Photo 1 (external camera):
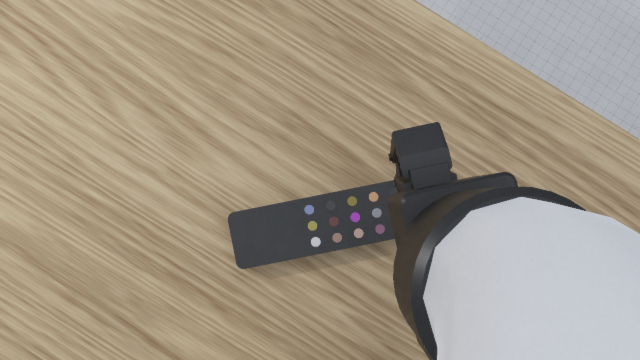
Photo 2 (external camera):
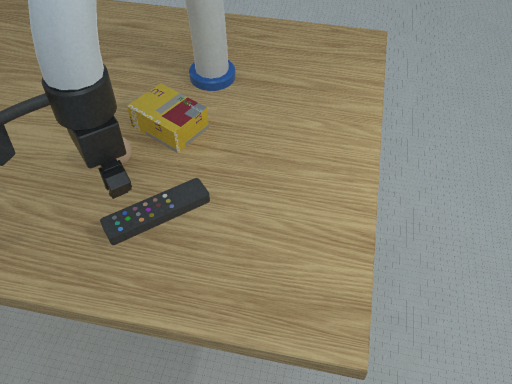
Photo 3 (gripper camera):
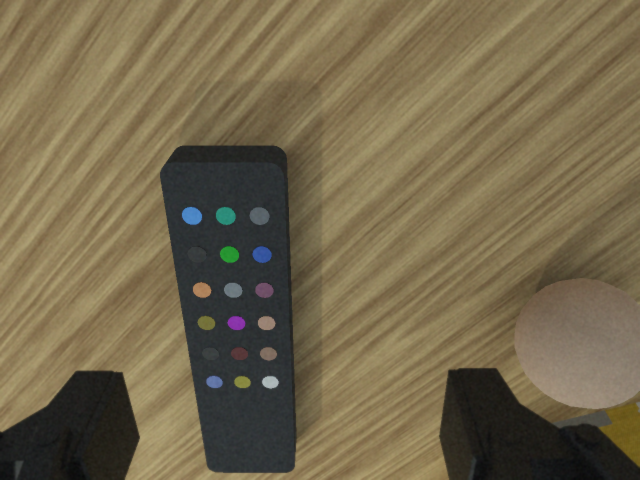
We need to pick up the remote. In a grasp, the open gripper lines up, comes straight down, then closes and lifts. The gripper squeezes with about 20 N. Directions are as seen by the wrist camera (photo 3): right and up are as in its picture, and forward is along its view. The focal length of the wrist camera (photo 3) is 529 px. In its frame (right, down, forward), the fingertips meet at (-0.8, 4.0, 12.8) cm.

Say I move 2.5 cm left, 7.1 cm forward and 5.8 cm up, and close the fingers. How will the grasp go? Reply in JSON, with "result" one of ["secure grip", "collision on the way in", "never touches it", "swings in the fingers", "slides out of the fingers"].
{"result": "secure grip"}

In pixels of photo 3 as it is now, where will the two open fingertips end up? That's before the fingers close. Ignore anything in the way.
(132, 192) and (331, 190)

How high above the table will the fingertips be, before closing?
0.3 cm

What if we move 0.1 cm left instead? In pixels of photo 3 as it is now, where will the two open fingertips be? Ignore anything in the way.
(129, 405) and (440, 403)

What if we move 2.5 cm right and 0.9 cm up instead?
(236, 367) and (548, 365)

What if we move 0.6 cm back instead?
(123, 413) and (449, 411)

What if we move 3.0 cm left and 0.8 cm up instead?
(7, 370) and (316, 368)
